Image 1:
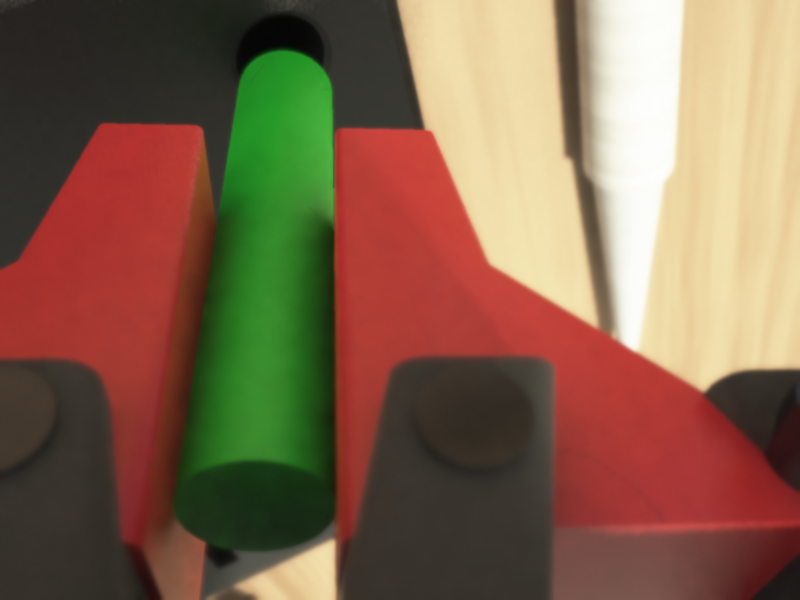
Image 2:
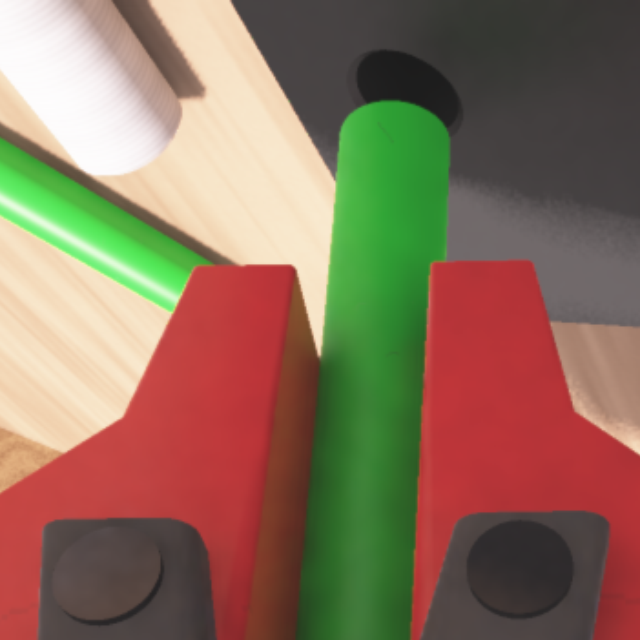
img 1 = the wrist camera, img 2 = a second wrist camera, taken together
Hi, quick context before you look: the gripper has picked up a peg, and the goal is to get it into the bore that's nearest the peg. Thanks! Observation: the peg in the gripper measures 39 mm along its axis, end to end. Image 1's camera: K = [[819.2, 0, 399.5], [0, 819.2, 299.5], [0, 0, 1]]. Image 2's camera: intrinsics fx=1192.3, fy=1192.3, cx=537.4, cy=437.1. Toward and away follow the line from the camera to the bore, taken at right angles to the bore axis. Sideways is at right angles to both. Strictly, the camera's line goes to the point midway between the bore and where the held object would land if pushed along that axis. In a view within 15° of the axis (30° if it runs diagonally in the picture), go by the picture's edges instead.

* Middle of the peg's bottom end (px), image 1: (285, 93)
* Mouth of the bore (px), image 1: (282, 61)
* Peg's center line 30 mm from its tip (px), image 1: (266, 369)
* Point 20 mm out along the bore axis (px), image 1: (361, 197)
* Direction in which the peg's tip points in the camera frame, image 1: [-0.07, -0.68, 0.73]
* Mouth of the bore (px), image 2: (404, 98)
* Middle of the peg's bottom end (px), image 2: (395, 140)
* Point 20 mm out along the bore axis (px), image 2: (296, 323)
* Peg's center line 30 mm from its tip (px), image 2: (371, 545)
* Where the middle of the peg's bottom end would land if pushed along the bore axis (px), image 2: (416, 95)
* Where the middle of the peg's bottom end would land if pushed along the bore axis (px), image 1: (271, 68)
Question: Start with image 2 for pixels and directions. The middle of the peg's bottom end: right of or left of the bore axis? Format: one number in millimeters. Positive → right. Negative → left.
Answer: 0.6
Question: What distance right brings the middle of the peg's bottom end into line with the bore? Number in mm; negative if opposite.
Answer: -0.6
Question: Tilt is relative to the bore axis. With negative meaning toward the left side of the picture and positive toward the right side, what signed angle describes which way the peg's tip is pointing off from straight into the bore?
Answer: -16°
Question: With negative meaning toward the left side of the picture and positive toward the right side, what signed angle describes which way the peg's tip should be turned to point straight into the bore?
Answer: +16°
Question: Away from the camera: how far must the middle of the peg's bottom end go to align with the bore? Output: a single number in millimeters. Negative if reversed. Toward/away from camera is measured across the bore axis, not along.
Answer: 0.9
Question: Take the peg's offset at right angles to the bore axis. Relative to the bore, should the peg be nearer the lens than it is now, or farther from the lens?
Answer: Farther
